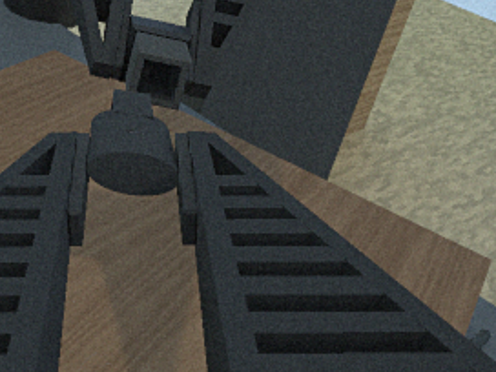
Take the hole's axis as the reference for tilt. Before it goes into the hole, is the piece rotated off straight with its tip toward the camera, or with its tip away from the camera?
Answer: It's rotated with its tip away from the camera.
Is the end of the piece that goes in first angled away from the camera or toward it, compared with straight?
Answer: away
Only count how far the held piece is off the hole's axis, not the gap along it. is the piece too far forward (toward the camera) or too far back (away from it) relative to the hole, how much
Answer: too far back, 1 mm
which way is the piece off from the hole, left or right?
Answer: left
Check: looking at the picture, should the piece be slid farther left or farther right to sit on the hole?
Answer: Farther right
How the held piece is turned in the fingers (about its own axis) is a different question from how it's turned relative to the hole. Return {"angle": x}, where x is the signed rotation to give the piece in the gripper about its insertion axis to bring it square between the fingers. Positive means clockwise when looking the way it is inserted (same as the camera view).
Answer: {"angle": -10}
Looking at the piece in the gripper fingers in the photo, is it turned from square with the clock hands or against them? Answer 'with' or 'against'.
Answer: with
